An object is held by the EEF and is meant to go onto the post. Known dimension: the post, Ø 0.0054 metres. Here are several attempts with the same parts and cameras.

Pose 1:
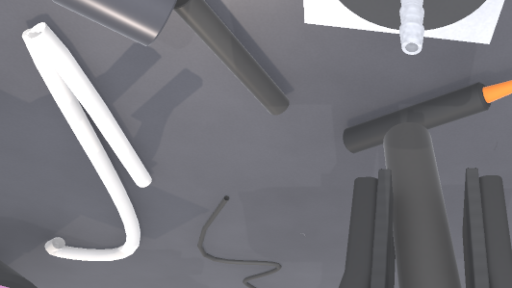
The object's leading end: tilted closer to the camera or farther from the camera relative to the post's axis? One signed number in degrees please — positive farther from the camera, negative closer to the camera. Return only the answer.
16
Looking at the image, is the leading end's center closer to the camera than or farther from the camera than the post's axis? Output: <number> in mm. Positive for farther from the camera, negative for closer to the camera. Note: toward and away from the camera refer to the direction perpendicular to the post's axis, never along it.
-4

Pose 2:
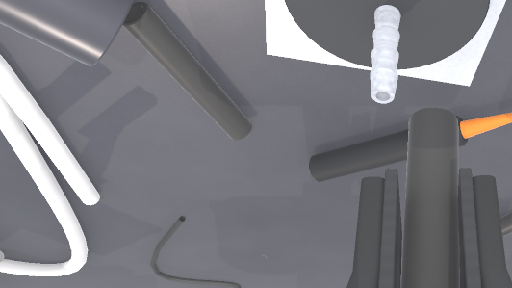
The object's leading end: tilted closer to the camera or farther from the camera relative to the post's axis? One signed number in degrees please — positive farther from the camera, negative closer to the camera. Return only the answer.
1
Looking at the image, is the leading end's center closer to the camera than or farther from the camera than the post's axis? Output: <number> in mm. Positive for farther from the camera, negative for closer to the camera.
-3

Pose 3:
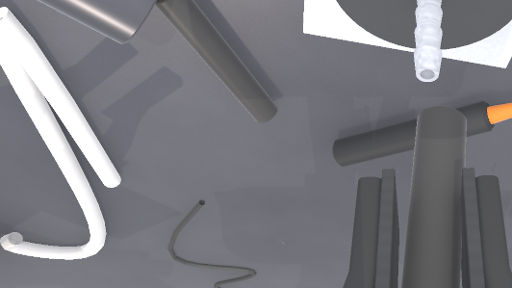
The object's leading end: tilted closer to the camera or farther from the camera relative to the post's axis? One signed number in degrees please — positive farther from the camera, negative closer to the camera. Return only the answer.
0
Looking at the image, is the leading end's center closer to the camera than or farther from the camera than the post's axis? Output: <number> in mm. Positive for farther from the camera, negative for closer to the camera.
0
